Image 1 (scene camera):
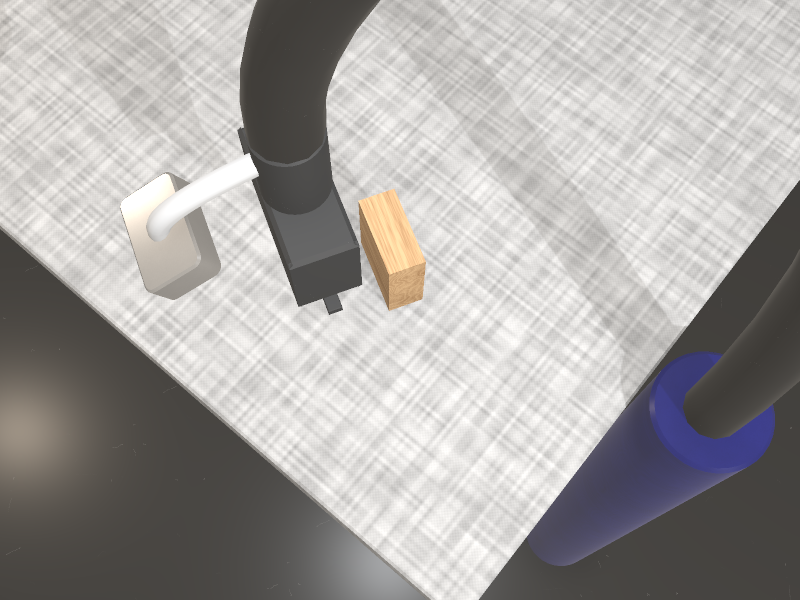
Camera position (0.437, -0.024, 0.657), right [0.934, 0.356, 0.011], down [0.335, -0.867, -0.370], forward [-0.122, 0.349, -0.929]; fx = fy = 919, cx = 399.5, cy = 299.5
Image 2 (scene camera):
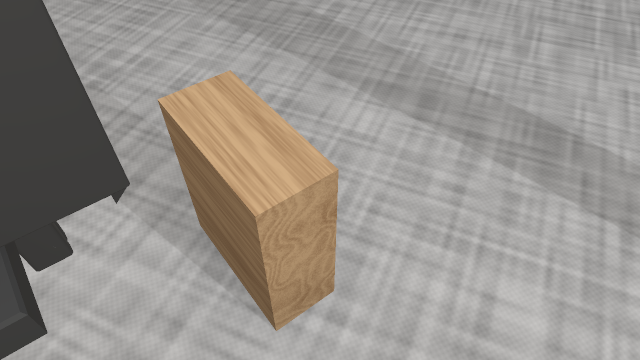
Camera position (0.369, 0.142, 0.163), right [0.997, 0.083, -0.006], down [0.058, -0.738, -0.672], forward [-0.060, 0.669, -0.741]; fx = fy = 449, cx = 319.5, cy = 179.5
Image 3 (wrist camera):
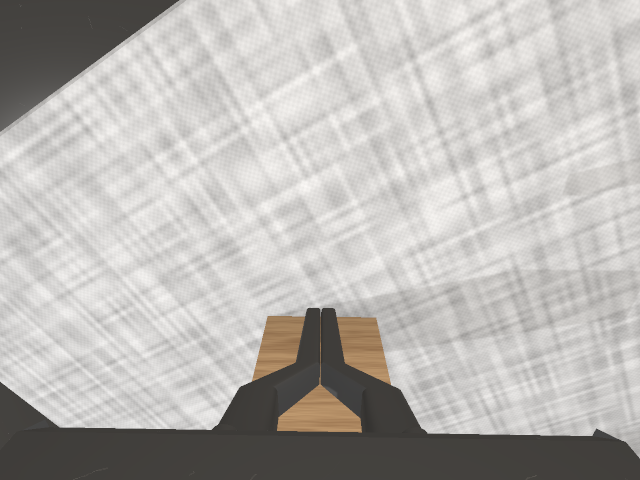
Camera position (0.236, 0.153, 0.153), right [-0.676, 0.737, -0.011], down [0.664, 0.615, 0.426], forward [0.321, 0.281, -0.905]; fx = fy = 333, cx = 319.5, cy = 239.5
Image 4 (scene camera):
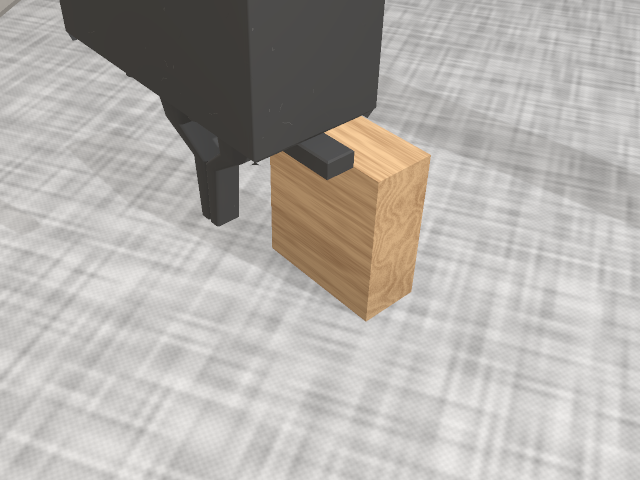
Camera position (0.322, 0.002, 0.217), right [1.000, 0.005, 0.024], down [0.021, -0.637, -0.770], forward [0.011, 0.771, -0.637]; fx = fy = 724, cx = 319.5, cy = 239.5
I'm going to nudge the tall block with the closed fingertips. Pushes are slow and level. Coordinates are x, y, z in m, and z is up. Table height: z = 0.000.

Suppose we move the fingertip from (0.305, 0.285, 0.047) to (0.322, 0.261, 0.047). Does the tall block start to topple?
No
